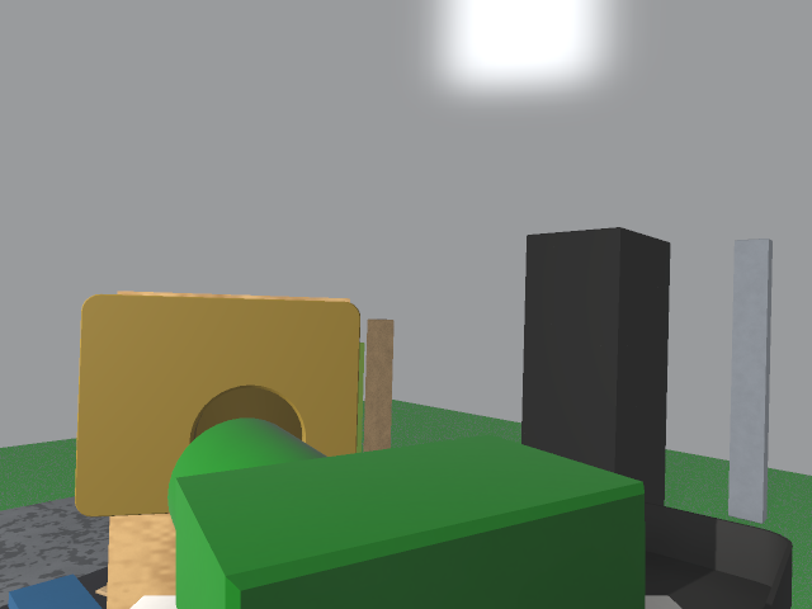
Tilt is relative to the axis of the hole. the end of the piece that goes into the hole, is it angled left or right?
left
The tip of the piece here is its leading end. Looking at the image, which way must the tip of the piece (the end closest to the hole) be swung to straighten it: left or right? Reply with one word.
right
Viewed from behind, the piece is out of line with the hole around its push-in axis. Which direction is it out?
Counterclockwise
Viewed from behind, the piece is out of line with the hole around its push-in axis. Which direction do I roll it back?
Clockwise
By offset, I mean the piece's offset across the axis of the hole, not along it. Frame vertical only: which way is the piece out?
Toward the bottom
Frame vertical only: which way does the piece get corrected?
Toward the top
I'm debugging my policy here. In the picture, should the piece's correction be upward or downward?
Upward
